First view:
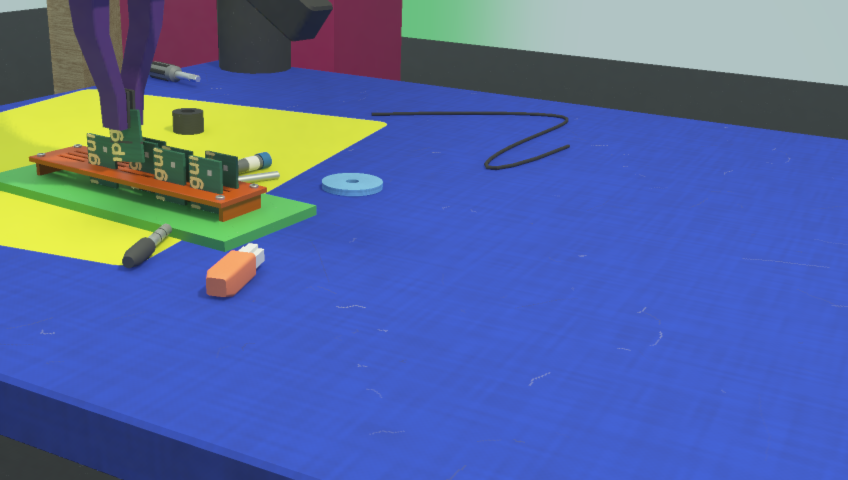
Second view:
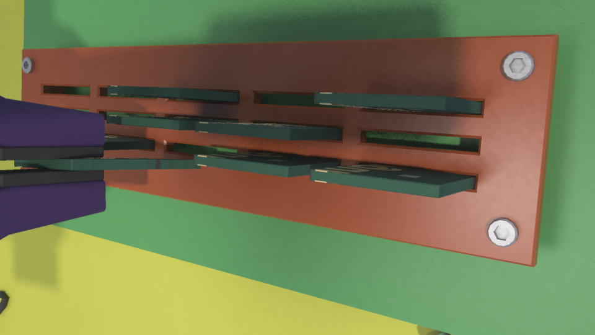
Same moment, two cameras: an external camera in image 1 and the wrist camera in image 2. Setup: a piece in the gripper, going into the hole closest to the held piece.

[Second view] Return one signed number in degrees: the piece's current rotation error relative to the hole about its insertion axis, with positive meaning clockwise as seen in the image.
-5

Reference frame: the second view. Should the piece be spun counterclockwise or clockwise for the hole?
Clockwise

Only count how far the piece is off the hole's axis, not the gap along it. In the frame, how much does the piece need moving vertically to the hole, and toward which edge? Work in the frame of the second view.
3 mm, toward the top edge

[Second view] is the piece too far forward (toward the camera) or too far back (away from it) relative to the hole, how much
too far back, 3 mm

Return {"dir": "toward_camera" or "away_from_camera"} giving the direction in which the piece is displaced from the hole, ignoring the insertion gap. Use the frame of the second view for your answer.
{"dir": "away_from_camera"}

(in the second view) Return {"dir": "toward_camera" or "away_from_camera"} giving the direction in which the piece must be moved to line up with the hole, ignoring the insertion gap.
{"dir": "toward_camera"}

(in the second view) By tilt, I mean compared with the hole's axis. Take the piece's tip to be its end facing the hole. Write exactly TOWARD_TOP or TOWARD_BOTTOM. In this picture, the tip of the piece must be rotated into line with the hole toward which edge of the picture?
TOWARD_TOP

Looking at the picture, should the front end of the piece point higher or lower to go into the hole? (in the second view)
higher

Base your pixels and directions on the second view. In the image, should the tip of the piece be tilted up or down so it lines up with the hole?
up

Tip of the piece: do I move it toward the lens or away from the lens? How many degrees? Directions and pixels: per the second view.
Away from the lens, 6°

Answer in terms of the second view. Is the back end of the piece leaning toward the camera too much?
No
